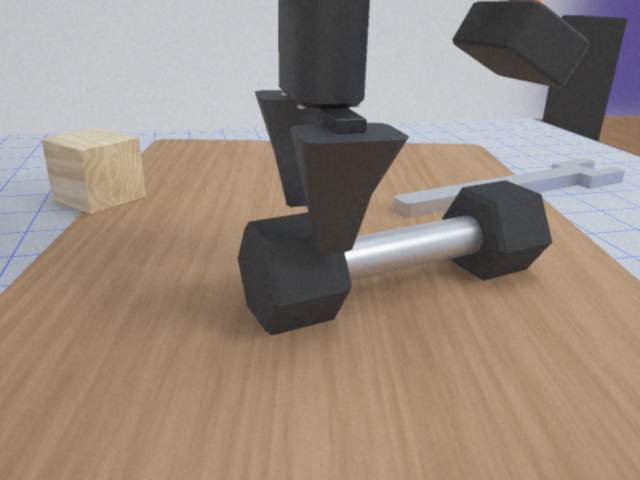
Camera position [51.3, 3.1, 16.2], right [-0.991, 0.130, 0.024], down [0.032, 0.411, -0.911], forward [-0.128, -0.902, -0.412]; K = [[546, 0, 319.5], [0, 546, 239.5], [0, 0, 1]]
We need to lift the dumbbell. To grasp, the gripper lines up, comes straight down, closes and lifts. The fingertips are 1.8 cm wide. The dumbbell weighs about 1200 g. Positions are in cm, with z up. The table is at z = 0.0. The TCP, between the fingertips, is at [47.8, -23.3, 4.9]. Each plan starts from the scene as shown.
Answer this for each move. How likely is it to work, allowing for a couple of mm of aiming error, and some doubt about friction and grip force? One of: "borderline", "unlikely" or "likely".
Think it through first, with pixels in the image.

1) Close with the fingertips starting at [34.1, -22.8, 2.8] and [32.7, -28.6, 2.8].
Open fingertips: [554, 257] and [530, 217]
Their height above the table: 2.8 cm
Way in: clear.
The fingers overlap it by 2.4 cm from their tips.
They meet a corner or a slope.
That's too steep for friction to hold.
Answer: unlikely

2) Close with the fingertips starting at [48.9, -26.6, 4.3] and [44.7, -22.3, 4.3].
Open fingertips: [289, 215] and [375, 243]
Their height above the table: 4.3 cm
Way in: clear.
The fingers overlap it by 1.0 cm from their tips.
They meet a corner or a slope.
That's too steep for friction to hold.
Answer: unlikely
